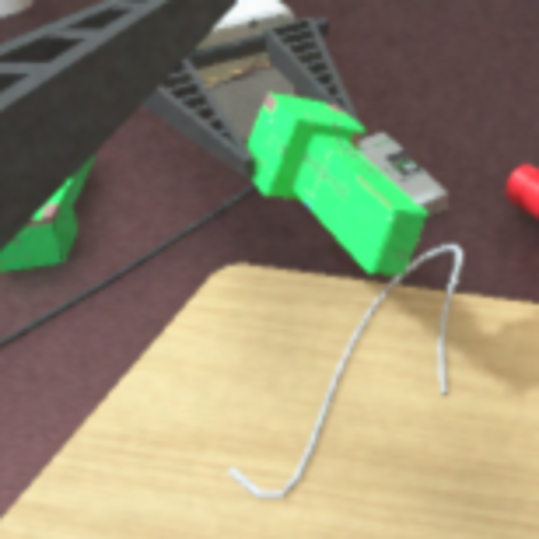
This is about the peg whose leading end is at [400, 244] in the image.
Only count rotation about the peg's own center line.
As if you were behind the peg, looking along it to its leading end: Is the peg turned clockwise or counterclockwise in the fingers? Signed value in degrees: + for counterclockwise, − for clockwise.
29.0
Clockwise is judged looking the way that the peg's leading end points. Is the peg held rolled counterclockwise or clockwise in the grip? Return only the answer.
Counterclockwise
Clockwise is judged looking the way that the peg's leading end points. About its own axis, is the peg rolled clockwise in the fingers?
No
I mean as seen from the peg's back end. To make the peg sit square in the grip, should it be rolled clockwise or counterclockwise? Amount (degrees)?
Clockwise, 29.0°
